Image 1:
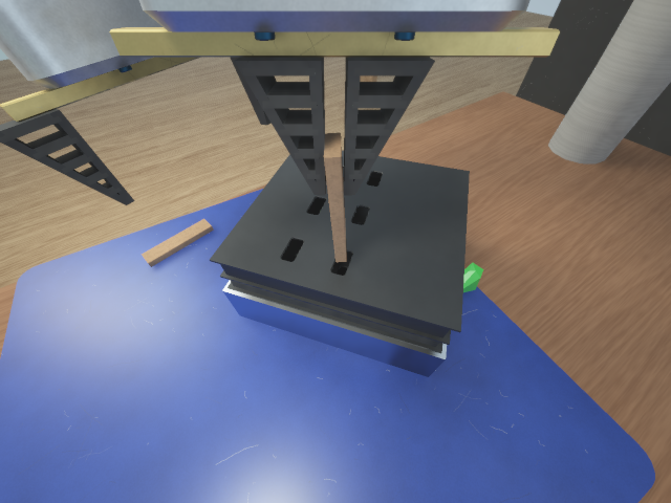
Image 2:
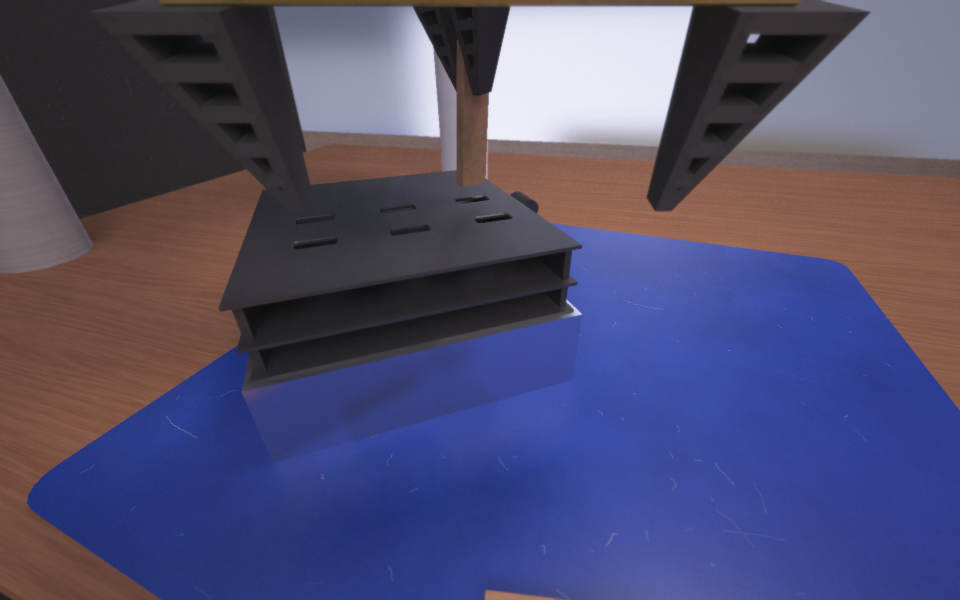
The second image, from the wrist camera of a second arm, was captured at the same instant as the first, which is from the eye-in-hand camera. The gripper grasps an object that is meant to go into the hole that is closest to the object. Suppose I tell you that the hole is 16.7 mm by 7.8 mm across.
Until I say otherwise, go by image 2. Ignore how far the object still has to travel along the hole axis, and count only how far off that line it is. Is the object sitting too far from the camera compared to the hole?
No
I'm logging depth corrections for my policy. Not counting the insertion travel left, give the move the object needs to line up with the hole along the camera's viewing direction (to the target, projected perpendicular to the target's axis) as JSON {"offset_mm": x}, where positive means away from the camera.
{"offset_mm": 1.0}
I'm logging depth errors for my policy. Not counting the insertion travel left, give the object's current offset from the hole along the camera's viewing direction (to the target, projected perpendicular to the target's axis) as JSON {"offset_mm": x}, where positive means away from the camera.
{"offset_mm": -1.0}
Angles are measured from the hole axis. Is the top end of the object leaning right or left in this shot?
Right.
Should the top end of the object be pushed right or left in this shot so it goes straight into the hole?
Left.
